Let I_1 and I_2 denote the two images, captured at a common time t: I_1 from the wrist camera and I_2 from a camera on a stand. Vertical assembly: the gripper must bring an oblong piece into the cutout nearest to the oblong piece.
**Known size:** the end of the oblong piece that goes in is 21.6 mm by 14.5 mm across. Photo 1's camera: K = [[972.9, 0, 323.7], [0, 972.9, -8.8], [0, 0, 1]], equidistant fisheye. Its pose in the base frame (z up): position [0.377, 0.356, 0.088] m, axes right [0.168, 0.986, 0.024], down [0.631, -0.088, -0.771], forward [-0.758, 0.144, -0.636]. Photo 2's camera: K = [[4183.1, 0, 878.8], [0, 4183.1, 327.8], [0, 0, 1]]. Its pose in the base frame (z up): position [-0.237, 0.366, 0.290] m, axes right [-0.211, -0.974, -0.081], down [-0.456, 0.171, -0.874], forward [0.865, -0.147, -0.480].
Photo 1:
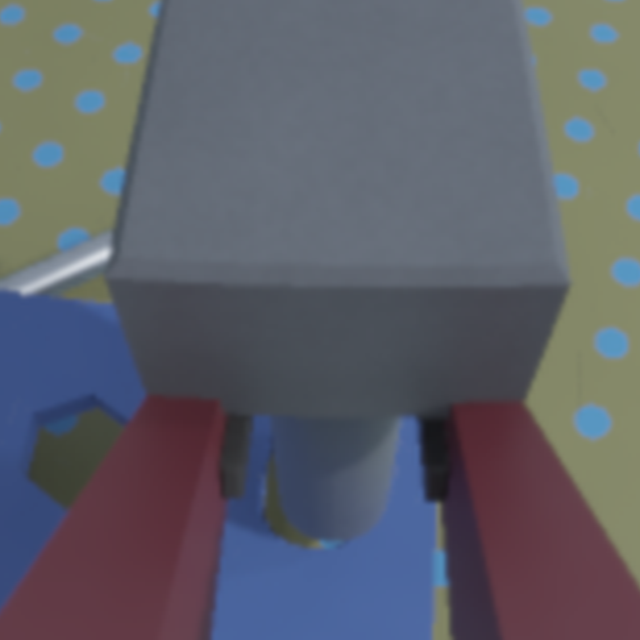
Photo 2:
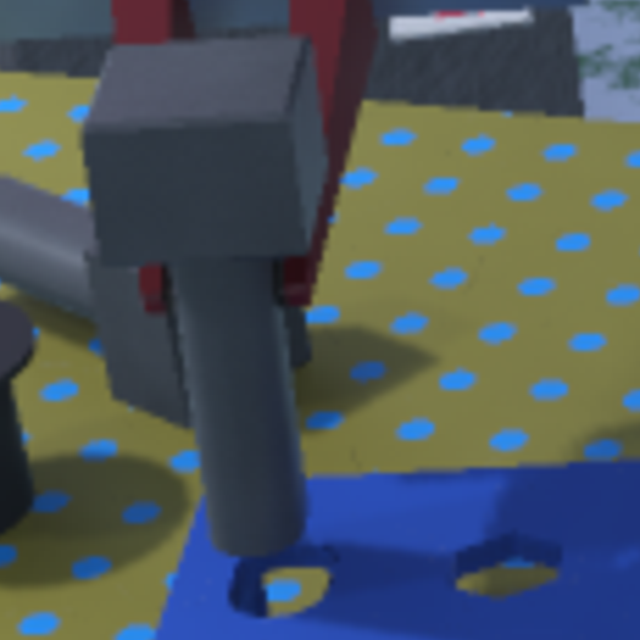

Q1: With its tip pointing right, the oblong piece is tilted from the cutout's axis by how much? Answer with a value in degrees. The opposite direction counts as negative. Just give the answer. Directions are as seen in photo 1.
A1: +1
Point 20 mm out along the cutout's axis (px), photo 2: x=262, y=465
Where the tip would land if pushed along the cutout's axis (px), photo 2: x=268, y=571
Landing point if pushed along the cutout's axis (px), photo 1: x=332, y=491
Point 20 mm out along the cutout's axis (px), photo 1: x=319, y=421
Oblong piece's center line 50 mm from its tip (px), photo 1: x=337, y=278
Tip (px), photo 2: x=259, y=522
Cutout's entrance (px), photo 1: x=316, y=478
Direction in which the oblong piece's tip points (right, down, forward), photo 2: [0.06, 0.89, 0.45]
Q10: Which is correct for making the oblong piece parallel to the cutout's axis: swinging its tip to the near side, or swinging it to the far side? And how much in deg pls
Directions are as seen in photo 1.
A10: Near side, 2°
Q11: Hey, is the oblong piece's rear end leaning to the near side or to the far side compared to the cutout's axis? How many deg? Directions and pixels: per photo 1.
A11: Near side, 2°
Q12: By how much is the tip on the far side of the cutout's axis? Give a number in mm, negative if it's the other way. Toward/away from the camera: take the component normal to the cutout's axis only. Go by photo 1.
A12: -2
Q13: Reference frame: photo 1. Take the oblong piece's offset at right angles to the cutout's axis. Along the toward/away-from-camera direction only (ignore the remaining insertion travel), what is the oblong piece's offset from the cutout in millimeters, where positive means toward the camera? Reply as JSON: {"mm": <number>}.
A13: {"mm": 2}
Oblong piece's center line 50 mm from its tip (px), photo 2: x=218, y=229
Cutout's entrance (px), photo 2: x=281, y=576
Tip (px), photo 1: x=334, y=468
